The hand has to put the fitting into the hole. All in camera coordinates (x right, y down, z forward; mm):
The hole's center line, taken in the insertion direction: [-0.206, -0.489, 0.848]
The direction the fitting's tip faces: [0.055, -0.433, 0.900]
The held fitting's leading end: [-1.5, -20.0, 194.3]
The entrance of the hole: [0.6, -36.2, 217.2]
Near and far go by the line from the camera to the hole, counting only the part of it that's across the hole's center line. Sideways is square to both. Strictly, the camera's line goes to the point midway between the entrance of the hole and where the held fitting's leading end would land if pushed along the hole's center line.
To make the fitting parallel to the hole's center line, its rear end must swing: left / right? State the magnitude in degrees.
right, 11.4°
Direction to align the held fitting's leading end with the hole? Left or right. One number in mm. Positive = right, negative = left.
8.1
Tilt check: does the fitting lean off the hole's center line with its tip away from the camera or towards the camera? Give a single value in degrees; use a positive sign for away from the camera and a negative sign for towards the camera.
10.7
